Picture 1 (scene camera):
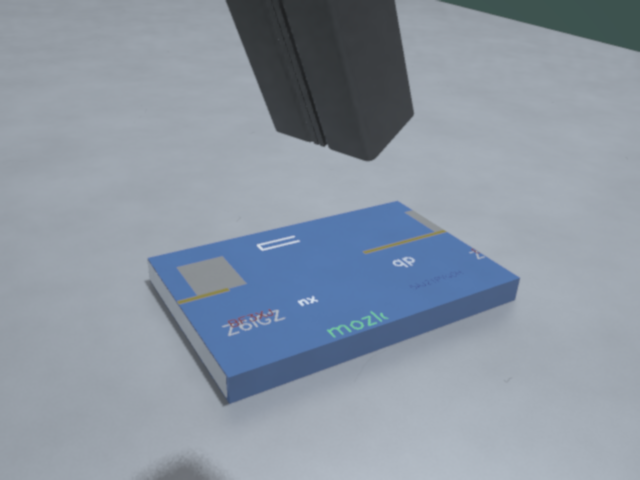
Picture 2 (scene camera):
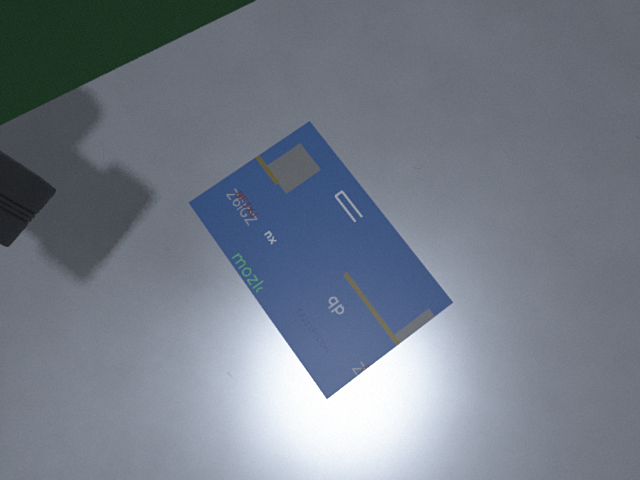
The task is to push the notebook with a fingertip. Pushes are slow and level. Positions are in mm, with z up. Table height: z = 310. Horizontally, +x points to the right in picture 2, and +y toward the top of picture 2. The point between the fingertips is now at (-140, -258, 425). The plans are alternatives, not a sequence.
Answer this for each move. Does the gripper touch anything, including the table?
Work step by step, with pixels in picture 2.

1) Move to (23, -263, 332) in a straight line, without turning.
Path of the gripper's tip: (24, 210) to (408, 265)
Height above the table: 115 mm to 22 mm
Nothing is in the way.
Answer: No.

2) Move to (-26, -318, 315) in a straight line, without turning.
Path of the gripper's tip: (24, 210) to (323, 364)
Height above the table: 115 mm to 5 mm
After 153 mm, a finger hits the notebook at (295, 344).
Answer: Yes.

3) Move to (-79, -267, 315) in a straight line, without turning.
Path of the gripper's tip: (24, 210) to (235, 276)
Height above the table: 115 mm to 5 mm
After 115 mm, a finger hits the notebook at (223, 253).
Answer: Yes.
